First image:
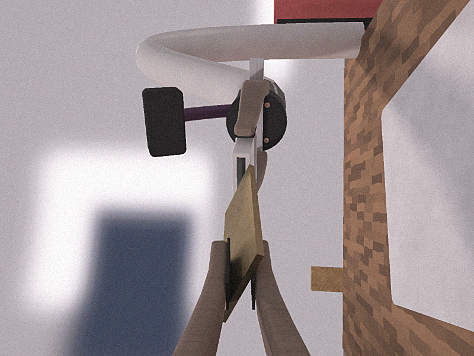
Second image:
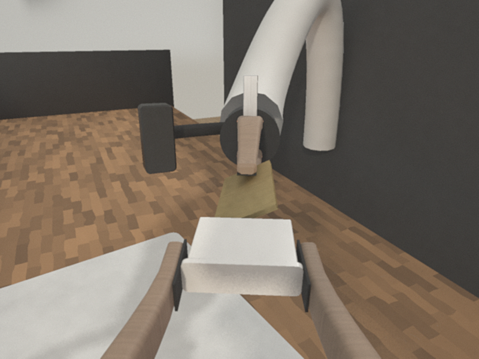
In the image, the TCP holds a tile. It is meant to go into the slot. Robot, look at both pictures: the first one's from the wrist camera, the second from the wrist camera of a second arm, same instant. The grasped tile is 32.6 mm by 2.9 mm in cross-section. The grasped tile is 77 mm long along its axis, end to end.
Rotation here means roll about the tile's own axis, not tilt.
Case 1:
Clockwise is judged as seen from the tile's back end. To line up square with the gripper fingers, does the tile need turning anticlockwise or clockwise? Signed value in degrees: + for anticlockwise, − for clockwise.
24

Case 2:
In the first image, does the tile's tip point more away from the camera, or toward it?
Away
